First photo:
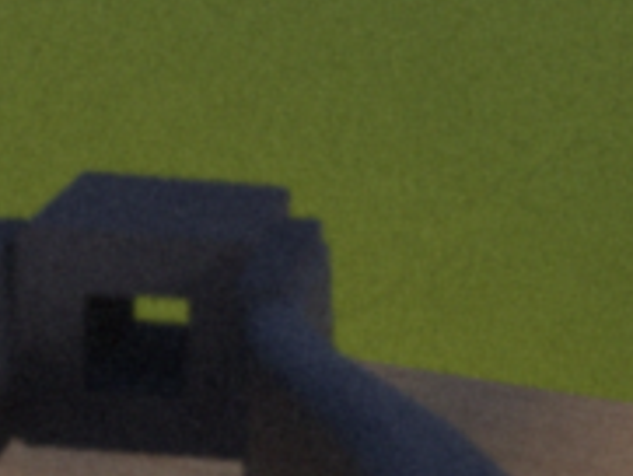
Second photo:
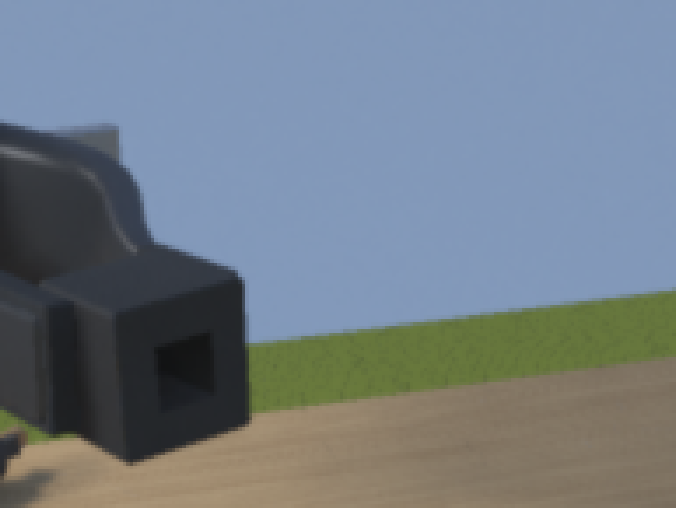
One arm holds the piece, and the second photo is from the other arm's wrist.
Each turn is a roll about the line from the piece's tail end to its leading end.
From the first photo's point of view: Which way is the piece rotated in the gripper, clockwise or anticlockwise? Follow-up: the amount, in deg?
clockwise, 5 degrees
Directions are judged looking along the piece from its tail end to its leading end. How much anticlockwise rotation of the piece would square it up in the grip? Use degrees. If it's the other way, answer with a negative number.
5
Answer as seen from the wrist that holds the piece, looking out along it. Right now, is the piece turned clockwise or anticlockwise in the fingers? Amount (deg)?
clockwise, 5 degrees
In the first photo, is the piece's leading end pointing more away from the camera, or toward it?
away
